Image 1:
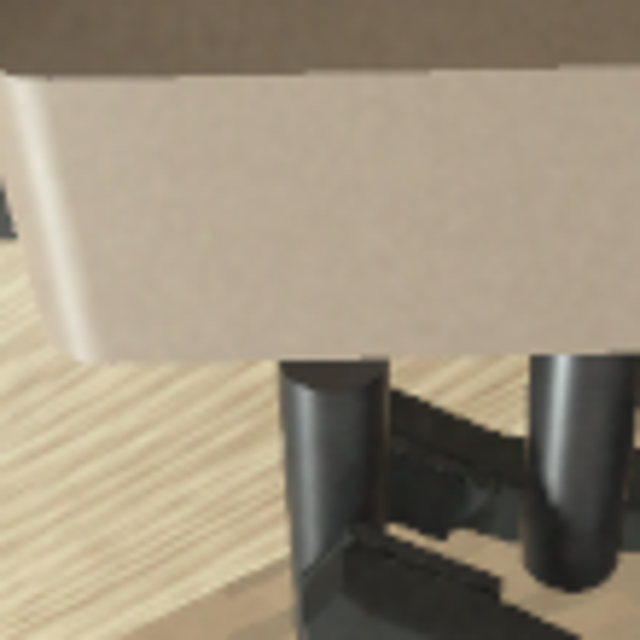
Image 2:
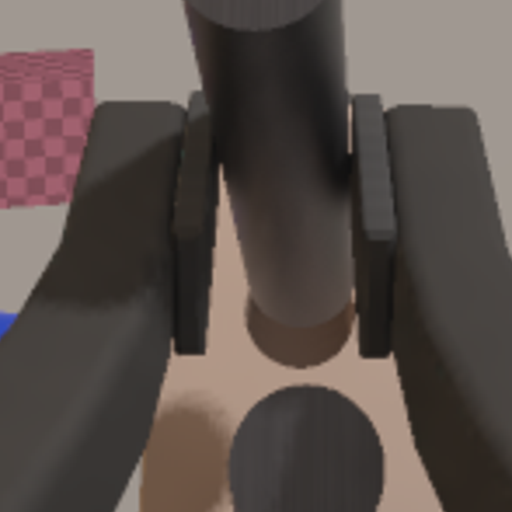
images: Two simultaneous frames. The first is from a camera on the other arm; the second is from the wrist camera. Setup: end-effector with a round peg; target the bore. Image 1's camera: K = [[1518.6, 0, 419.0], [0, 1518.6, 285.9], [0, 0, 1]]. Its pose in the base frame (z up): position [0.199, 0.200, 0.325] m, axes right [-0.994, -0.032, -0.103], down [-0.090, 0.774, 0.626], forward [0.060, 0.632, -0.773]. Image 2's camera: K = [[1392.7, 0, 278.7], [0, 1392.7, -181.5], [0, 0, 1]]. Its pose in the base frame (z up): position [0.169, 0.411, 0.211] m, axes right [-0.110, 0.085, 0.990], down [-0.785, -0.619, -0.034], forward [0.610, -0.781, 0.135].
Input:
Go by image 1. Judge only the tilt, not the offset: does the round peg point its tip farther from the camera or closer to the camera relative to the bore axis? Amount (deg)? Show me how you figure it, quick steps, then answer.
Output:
Tip at x=332, y=347
20 mm back along its center line: x=336, y=481
If it were straight, that would be at x=344, y=492
The difference has a component of 11.2 px farther from the camera
At about 8.23 px/mm, that's 11.2 / 8.23 = 1.4 mm
Its rear end leans asin(1.4 / 20) = 4° that way, so its tip points closer to the camera
Answer: 4 deg closer

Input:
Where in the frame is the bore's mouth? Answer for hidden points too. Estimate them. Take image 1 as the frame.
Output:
x=324, y=243

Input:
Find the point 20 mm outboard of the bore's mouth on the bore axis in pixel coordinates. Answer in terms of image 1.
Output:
x=337, y=407

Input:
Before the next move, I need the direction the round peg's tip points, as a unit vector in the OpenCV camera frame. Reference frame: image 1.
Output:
[0.02, -0.67, -0.74]

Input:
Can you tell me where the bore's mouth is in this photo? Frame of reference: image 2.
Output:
x=299, y=311

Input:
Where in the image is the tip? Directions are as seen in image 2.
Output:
x=301, y=271

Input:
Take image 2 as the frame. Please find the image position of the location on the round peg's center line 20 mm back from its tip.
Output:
x=289, y=181

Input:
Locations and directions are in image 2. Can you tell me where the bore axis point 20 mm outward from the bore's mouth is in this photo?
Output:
x=302, y=242

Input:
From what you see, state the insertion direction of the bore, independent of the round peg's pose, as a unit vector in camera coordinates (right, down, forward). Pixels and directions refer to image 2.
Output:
[0.00, 0.58, 0.81]

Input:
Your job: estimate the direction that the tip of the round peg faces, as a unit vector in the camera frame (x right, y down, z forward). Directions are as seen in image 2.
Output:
[0.06, 0.61, 0.79]

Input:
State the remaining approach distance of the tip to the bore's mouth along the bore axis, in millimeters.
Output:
12.1 mm

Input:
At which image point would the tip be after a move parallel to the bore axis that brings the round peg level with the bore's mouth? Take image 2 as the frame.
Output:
x=300, y=311

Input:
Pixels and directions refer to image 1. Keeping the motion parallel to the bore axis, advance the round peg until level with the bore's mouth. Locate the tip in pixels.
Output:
x=324, y=243

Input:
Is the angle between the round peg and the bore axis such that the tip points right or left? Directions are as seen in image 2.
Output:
Right

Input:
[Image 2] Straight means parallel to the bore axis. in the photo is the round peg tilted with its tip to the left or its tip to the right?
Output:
right
